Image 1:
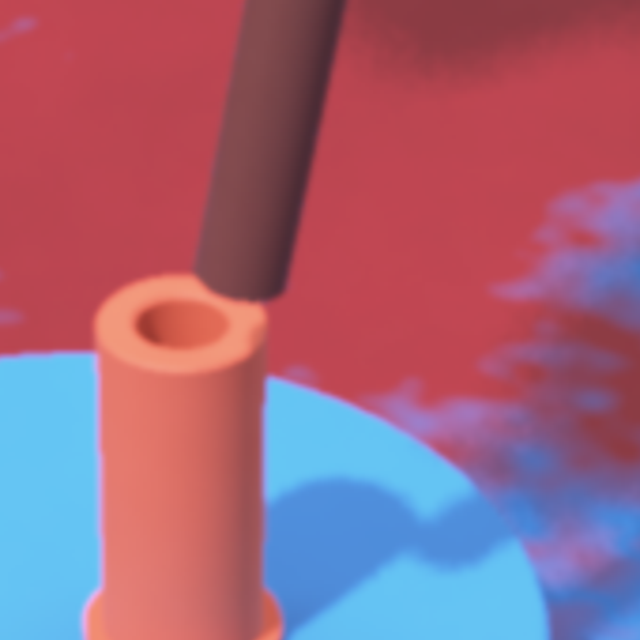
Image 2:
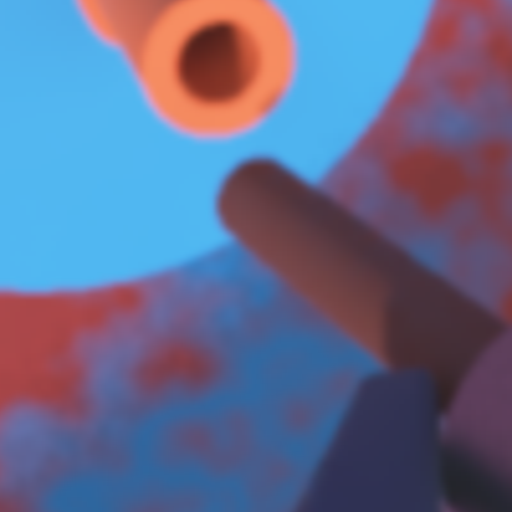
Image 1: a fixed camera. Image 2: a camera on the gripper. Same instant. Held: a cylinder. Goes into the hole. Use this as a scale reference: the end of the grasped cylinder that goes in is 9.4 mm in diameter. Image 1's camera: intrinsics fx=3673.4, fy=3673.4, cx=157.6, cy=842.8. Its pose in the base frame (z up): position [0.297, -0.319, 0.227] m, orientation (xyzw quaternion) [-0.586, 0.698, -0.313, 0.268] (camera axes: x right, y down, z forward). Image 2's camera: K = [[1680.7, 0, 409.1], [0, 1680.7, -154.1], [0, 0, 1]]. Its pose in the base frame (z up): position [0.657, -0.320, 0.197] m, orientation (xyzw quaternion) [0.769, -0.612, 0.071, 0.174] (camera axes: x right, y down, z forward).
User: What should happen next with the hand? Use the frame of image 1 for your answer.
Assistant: Tilt the cylinder's back end 10 degrees left and 6 degrees toward the camera, pivoting on its leading end. Move the cylinder 0.0057 m left and 0.0101 m away from the camera. Then slide it straight in.
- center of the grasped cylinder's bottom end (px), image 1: (238, 283)
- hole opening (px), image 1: (181, 320)
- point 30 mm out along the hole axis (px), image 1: (180, 57)
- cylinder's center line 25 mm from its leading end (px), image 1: (286, 47)
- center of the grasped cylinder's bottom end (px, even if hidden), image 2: (252, 195)
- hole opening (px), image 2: (220, 63)
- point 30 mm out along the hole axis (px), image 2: (288, 157)
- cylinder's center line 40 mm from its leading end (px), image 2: (445, 346)
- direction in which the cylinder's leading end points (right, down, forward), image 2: [-0.50, -0.15, 0.85]
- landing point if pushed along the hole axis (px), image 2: (230, 160)
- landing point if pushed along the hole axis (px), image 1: (238, 377)

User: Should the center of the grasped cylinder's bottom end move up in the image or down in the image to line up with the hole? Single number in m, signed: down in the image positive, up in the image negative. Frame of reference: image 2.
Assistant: -0.0116

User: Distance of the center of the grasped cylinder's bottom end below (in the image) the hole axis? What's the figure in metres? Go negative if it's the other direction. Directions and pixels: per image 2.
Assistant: +0.0116
